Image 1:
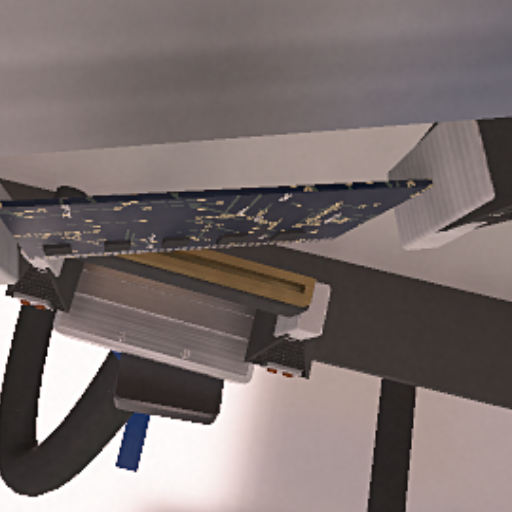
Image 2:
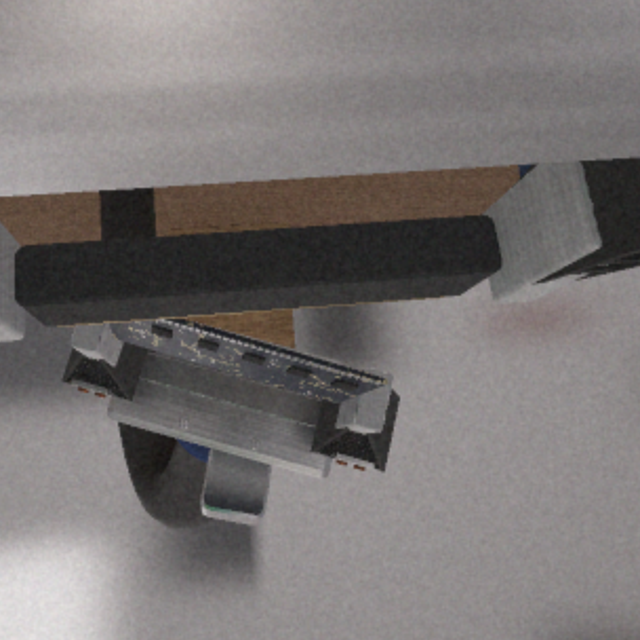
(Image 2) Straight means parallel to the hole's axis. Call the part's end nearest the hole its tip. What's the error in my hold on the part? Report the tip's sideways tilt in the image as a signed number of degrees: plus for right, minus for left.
4.0°

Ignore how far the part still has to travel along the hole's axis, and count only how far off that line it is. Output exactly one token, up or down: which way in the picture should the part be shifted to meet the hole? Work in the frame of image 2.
up
